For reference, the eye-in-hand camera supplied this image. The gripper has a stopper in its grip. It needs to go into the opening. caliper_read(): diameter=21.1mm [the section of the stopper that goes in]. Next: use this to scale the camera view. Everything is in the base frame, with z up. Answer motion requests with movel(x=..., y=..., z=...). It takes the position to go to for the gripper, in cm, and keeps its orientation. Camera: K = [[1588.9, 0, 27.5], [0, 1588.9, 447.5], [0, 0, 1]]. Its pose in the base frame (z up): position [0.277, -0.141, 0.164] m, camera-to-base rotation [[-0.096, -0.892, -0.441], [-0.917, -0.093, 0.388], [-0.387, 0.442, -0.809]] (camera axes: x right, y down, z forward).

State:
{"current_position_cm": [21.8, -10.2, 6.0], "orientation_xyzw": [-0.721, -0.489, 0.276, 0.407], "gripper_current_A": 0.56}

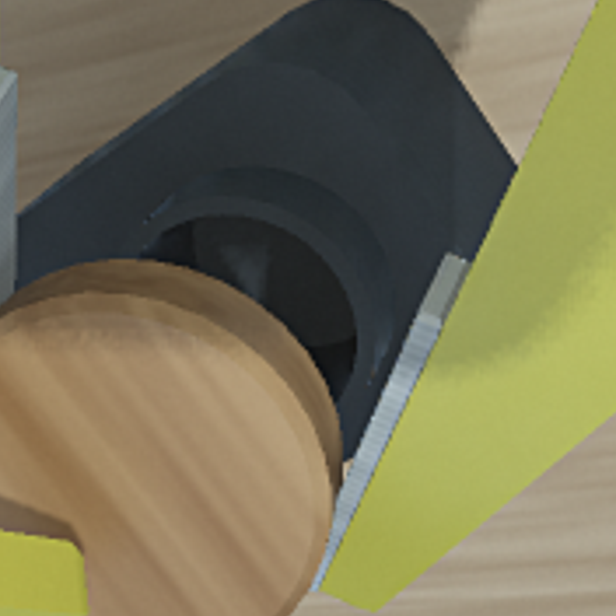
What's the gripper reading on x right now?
21.8
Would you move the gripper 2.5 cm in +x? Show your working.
Now at [21.8, -10.2, 6.0]
Move by [2.5, 0.0, 0.0]
x: 21.8 + 2.5 = 24.3
y: -10.2 + 0.0 = -10.2
z: 6.0 + 0.0 = 6.0
So: movel(x=24.3, y=-10.2, z=6.0)
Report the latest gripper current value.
0.56 A
